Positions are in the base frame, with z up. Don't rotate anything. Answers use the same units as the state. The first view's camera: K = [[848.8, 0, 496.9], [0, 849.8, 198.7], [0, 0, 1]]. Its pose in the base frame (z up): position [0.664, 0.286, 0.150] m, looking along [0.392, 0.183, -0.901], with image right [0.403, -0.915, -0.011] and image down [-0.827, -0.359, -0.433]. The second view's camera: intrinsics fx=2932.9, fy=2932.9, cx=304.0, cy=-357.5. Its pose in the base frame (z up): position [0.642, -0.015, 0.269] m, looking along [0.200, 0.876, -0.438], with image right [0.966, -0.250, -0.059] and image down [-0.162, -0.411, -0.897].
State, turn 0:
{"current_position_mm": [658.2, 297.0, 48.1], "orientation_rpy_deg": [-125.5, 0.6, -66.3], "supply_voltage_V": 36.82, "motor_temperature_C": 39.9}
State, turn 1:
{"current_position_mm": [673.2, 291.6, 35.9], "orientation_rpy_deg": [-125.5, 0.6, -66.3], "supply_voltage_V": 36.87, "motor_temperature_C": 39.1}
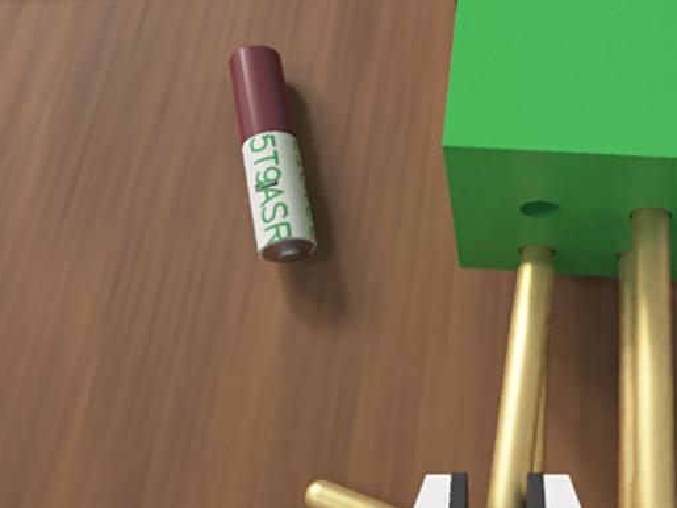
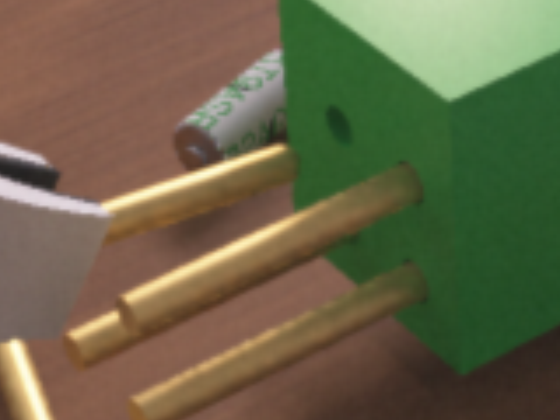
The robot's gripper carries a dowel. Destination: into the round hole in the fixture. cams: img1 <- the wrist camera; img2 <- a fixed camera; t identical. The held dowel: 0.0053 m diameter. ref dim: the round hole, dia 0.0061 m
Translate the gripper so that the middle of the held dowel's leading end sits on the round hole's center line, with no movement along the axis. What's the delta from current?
[0.0, -0.1, 2.3]
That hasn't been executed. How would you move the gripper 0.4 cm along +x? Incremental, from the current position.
[4.0, 0.0, 0.0]
